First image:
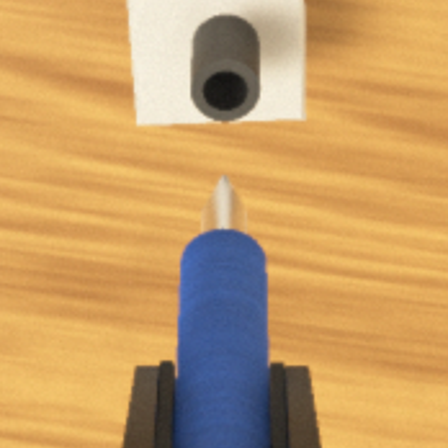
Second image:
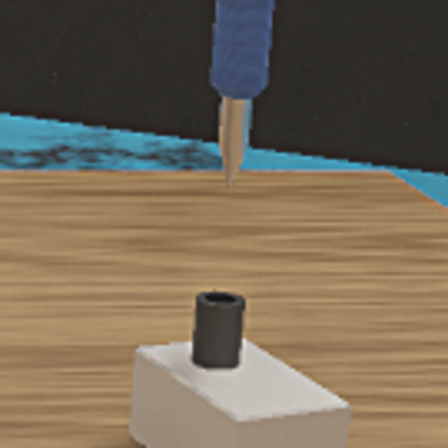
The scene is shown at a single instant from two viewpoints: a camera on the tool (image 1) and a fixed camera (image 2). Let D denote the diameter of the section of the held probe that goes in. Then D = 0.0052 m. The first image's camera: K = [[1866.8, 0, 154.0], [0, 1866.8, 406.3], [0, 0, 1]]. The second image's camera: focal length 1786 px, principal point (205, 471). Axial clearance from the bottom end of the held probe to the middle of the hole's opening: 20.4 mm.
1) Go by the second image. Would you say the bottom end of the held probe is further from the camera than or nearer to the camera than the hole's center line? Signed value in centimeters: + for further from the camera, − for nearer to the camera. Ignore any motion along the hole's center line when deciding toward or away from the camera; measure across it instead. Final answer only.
0.00
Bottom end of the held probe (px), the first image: (224, 177)
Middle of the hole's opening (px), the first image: (225, 91)
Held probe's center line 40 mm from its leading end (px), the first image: (222, 389)
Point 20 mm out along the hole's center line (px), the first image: (224, 175)
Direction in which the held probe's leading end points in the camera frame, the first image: [0.03, -0.63, 0.77]
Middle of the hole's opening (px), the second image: (220, 298)
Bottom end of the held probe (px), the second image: (229, 186)
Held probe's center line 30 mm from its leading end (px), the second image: (244, 12)
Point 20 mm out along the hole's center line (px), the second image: (229, 189)
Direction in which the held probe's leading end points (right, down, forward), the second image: [-0.08, 0.92, 0.38]
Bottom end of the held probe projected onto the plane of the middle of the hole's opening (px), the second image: (220, 298)
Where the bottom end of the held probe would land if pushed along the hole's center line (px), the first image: (224, 91)
